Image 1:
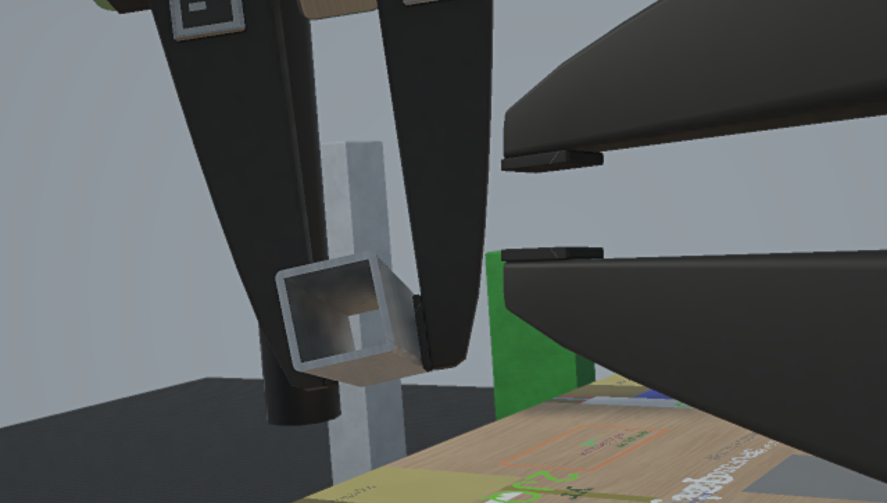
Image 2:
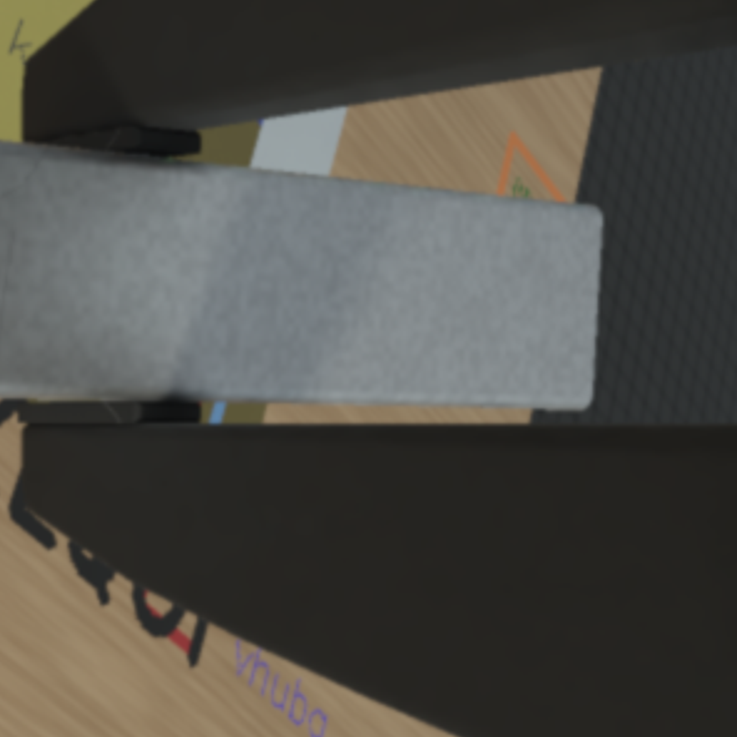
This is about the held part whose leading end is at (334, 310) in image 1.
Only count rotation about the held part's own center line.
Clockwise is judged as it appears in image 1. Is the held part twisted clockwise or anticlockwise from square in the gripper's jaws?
Anticlockwise
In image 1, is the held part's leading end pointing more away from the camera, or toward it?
Toward
